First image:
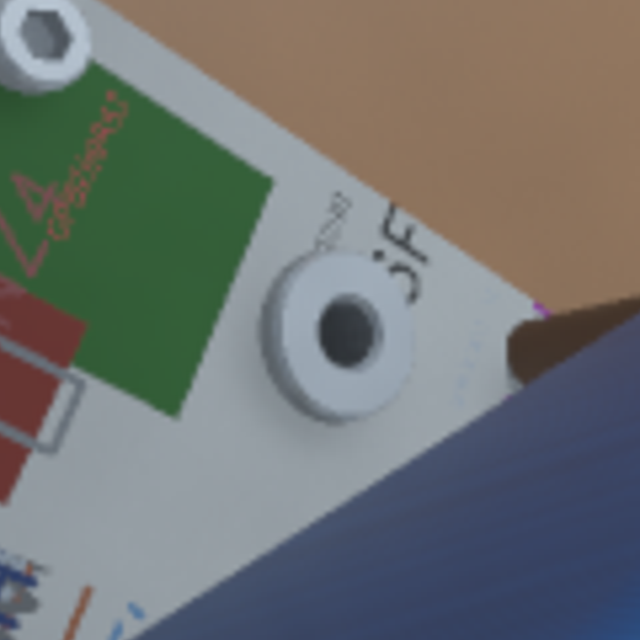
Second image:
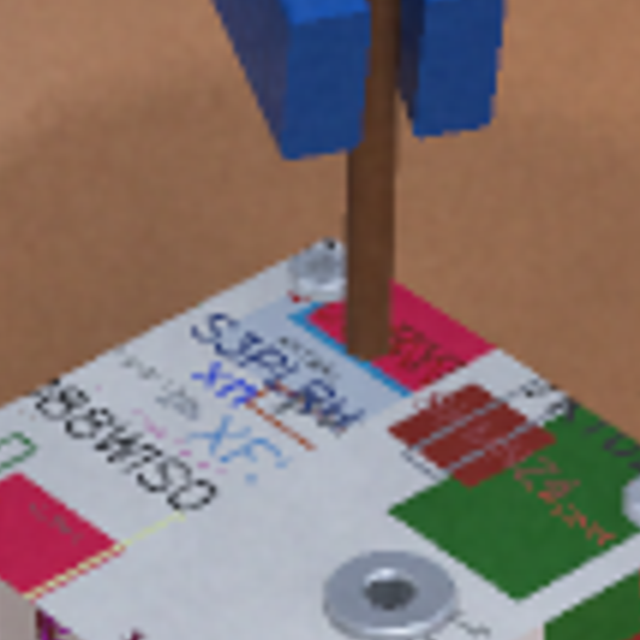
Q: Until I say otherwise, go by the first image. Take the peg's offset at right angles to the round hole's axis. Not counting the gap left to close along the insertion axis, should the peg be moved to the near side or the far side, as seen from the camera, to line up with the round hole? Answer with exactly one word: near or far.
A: far
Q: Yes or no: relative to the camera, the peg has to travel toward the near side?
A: No
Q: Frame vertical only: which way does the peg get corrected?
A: Toward the top
